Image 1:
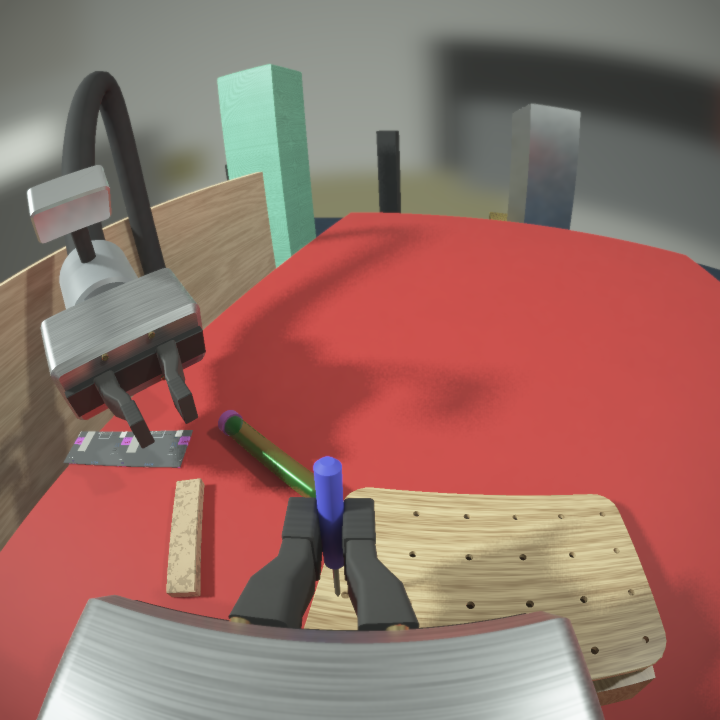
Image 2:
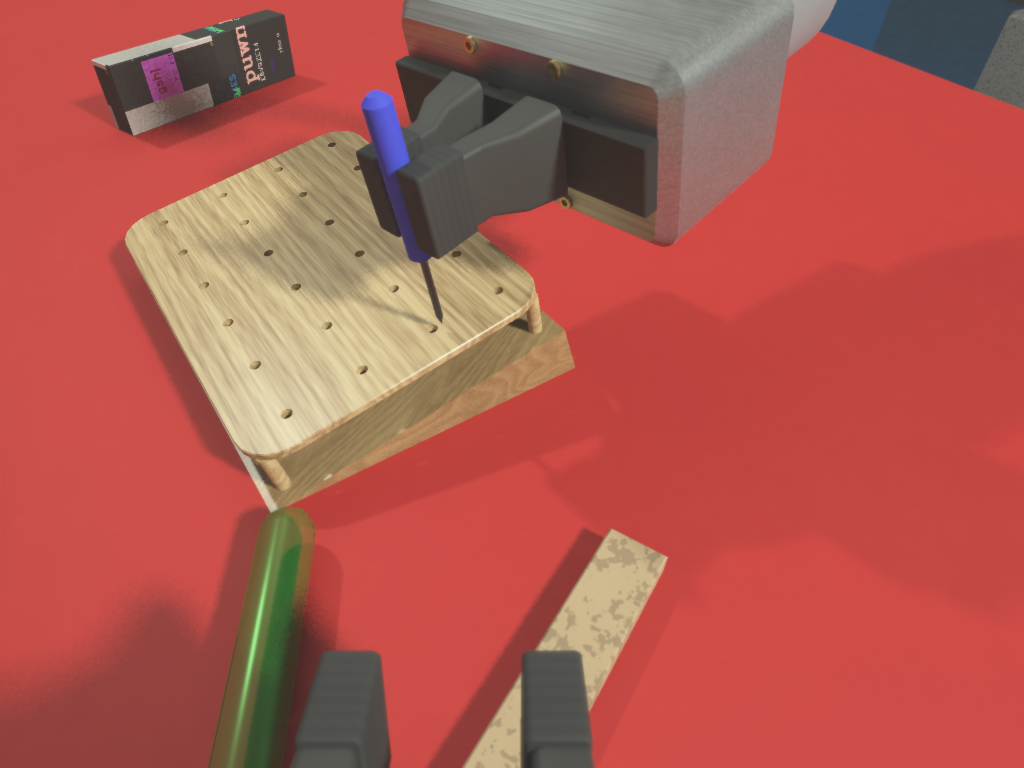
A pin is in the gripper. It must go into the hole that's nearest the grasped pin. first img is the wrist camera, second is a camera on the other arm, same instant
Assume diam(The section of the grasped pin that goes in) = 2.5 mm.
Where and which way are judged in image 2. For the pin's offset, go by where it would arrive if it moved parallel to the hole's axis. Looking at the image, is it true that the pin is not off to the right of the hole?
No

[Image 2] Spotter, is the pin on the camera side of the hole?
Yes
